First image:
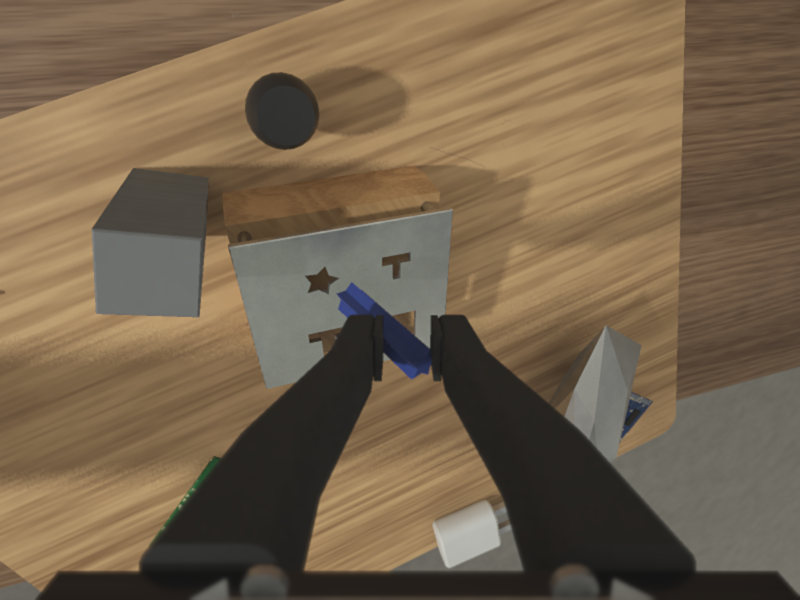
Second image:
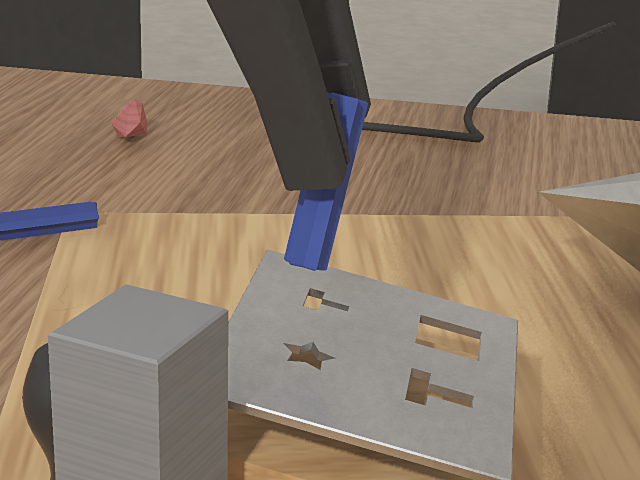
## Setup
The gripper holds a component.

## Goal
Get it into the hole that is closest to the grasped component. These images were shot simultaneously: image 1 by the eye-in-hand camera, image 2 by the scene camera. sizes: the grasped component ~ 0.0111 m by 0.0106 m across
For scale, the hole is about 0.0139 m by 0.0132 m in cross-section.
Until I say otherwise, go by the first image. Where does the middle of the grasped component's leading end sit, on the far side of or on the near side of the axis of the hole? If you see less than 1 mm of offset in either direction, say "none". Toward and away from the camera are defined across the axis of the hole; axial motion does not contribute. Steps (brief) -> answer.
The first image: tip at [347, 295], hole at [321, 281]
The second image: tip at [304, 266], hole at [308, 354]
Let g be the gap along the axis, d the offset away from the first image's camera, and s the offset to the right in the first image
s ≈ 7.5 mm
In the first image it looks 7.6 mm out along the axis: 0.61 g + 0.79 d - 0.03 s = 7.6
In the second image it looks 20.7 mm out along the axis: 0.88 g + 0.06 d + 0.48 s = 20.7
Solving: g = 19.8 mm, d = -5.4 mm
Answer: Near side
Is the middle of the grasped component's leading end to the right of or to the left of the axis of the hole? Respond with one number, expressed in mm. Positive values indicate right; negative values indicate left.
7.5
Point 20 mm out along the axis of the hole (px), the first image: [331, 313]
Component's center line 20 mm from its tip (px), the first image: [380, 325]
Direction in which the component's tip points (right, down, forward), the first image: [-0.60, -0.49, 0.63]
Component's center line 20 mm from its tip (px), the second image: [323, 187]
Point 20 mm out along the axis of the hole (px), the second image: [326, 284]
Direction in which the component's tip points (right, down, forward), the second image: [-0.24, 0.97, 0.08]
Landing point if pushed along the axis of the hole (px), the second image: [286, 335]
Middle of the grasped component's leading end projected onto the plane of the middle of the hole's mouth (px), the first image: [335, 264]
